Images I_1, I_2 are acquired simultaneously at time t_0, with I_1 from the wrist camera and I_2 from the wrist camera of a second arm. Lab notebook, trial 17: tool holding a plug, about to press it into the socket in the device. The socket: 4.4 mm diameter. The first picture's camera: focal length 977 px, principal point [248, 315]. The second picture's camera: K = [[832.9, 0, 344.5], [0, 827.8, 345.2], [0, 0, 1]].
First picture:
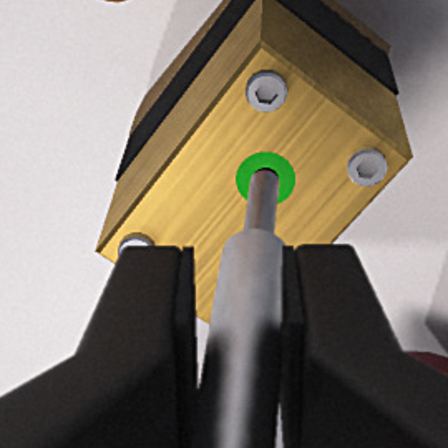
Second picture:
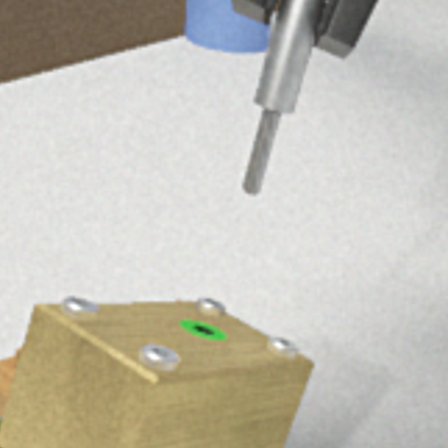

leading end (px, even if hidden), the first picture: [265, 180]
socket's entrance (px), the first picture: [265, 179]
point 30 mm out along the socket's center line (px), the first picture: [263, 270]
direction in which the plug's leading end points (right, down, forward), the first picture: [0.08, -0.63, 0.78]
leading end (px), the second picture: [249, 193]
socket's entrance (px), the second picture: [203, 330]
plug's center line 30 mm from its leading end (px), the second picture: [290, 47]
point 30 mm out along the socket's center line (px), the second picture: [250, 189]
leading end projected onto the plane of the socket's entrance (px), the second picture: [209, 314]
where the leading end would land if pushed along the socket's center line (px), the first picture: [267, 106]
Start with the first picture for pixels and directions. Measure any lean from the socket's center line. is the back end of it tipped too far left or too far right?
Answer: left
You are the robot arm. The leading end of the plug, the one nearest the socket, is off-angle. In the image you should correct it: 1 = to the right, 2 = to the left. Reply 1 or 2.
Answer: 2
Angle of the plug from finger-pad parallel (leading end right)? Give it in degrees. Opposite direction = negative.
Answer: 5.1
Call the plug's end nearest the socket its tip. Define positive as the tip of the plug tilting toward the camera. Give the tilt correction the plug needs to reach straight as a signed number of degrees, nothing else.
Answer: -5.9
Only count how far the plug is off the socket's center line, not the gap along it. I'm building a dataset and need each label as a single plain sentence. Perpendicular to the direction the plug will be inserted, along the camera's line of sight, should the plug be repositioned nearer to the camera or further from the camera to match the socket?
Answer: It should be repositioned further from the camera.
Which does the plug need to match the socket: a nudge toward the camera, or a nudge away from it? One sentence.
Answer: It needs a nudge away from the camera.
